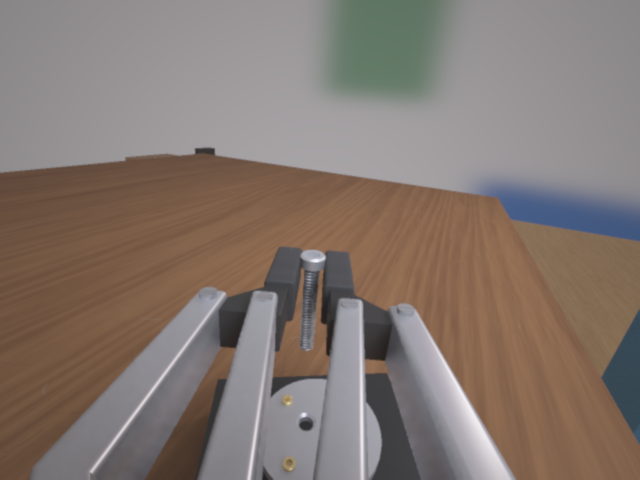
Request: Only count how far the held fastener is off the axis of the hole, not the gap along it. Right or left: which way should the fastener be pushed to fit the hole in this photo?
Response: It should be pushed to the right.
